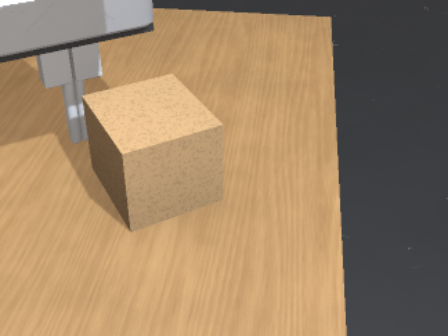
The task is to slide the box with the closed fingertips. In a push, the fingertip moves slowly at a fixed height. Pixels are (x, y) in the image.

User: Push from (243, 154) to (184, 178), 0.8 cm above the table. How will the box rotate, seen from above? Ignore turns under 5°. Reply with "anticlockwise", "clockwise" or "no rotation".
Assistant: clockwise
